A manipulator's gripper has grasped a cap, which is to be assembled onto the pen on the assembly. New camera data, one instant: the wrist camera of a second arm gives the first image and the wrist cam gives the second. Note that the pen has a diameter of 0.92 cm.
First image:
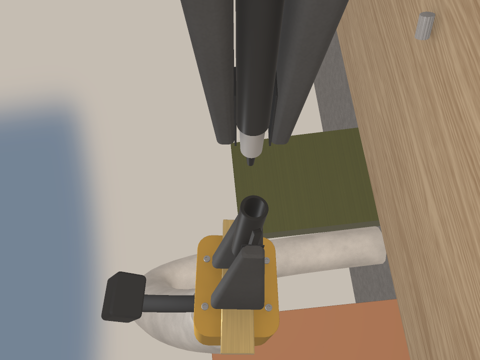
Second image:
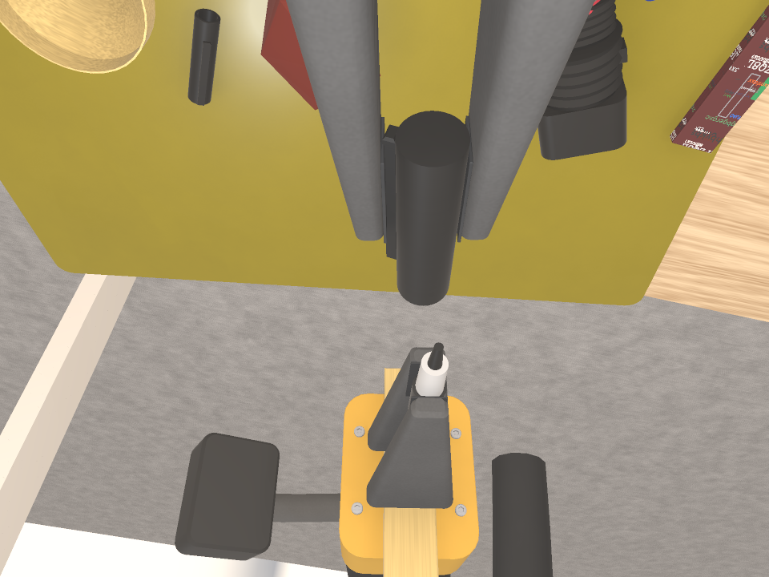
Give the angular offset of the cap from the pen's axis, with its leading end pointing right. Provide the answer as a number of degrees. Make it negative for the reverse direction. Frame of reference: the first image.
5
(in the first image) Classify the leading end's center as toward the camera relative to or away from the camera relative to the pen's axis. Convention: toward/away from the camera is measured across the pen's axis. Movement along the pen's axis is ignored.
toward
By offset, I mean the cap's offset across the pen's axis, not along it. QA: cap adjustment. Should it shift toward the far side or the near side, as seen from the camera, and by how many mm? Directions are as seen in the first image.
Far side, 6.8 mm
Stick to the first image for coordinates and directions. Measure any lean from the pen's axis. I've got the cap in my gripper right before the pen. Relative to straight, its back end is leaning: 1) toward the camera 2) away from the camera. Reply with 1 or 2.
1
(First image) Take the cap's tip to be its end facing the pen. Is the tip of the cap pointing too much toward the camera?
No
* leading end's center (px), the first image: [254, 207]
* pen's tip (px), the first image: [250, 163]
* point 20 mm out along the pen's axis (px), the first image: [249, 185]
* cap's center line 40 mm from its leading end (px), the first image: [245, 241]
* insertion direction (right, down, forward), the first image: [0.00, -0.47, -0.89]
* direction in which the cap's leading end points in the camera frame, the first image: [0.09, -0.52, -0.85]
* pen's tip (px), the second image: [438, 346]
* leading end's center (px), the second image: [422, 283]
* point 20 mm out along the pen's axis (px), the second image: [447, 309]
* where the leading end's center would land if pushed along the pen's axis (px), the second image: [414, 338]
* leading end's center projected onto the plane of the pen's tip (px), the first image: [257, 178]
